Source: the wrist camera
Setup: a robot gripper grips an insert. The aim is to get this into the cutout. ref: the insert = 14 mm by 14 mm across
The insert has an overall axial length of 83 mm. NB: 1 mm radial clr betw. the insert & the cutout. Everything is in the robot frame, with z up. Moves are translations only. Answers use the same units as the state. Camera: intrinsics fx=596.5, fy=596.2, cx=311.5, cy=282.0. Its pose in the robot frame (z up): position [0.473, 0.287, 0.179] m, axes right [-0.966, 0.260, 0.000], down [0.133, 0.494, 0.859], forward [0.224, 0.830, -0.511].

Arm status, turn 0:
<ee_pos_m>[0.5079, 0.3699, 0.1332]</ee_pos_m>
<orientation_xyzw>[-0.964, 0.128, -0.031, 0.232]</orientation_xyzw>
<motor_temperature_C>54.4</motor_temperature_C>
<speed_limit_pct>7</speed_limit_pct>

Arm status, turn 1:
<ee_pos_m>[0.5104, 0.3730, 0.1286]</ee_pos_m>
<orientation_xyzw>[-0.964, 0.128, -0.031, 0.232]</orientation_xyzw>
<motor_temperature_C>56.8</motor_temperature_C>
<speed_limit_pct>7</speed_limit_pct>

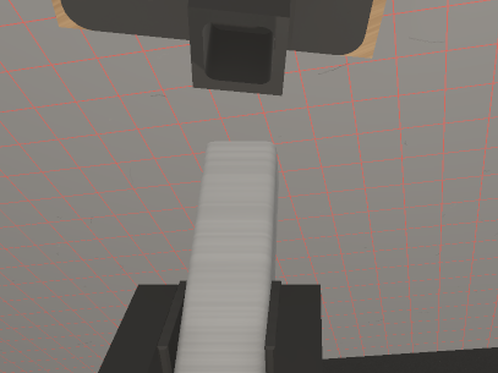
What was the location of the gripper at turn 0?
[0.5079, 0.3699, 0.1332]
